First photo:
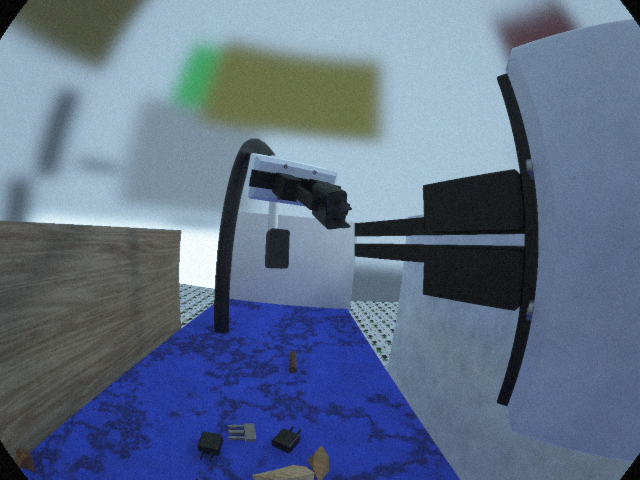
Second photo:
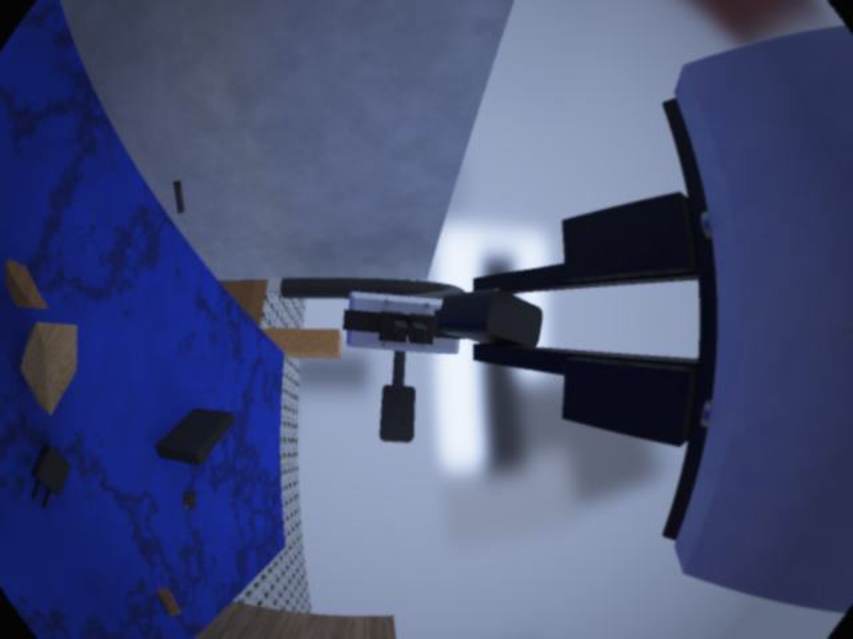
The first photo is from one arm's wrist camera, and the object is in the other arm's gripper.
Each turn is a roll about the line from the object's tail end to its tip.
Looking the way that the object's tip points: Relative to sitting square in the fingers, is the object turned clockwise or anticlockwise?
Clockwise
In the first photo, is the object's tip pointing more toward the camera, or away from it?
Toward
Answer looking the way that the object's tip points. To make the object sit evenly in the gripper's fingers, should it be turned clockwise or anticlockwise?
Anticlockwise
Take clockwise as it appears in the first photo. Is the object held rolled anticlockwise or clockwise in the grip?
Anticlockwise
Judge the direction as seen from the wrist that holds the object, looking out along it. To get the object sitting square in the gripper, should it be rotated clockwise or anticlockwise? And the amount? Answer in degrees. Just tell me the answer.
Anticlockwise, 14°
